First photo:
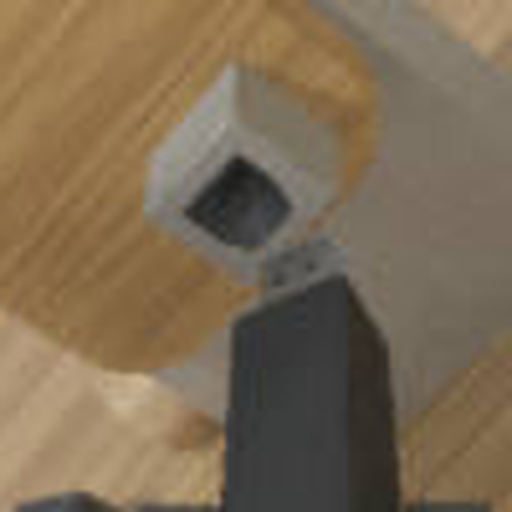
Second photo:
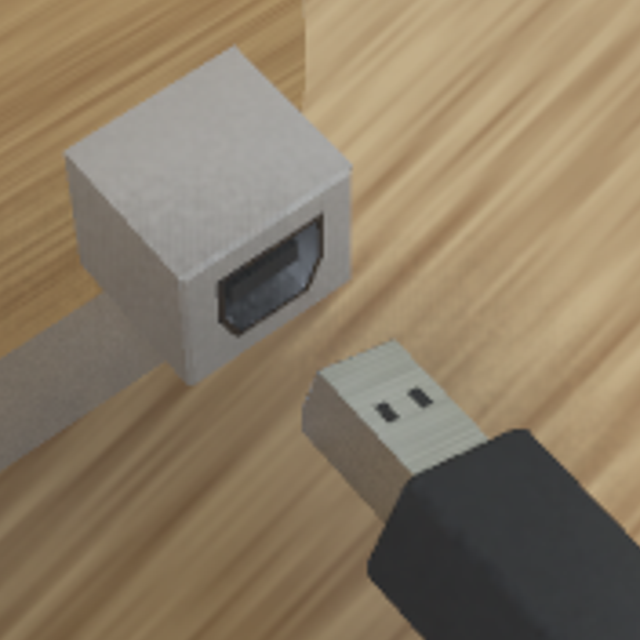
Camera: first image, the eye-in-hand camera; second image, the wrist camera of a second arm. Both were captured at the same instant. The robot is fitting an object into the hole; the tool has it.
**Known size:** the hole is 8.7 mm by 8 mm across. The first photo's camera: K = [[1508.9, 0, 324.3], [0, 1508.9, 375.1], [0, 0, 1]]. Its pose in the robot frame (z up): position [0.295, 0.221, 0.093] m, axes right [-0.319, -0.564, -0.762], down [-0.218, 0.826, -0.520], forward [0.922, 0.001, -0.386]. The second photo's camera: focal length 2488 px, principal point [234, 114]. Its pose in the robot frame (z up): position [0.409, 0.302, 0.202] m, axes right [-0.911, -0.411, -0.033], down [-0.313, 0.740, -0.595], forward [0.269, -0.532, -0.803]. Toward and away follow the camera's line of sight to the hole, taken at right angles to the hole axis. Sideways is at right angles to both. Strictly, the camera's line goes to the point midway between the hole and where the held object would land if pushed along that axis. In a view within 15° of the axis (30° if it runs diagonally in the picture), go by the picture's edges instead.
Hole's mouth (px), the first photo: [241, 206]
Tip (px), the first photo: [310, 271]
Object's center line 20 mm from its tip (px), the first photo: [311, 381]
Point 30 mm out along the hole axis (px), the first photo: [230, 367]
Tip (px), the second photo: [340, 385]
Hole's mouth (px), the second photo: [271, 280]
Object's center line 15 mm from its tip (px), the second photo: [469, 525]
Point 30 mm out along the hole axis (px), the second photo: [540, 570]
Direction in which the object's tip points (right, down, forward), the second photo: [-0.61, -0.63, 0.49]
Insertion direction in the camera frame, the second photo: [-0.61, -0.63, 0.49]
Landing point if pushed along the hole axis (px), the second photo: [289, 330]
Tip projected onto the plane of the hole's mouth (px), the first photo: [310, 241]

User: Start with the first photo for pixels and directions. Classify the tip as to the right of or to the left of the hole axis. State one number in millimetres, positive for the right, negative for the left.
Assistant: 7.6

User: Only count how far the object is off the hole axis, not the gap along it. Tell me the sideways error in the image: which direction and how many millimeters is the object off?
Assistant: Right, 7.6 mm

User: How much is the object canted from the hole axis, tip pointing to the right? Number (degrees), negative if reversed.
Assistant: 0

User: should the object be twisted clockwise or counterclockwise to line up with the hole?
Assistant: counterclockwise

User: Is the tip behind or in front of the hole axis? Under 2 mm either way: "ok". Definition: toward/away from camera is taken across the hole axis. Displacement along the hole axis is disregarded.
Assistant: Behind

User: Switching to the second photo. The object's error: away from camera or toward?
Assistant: Away from the camera.

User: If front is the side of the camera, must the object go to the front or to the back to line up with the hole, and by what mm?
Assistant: To the front, 8.5 mm.
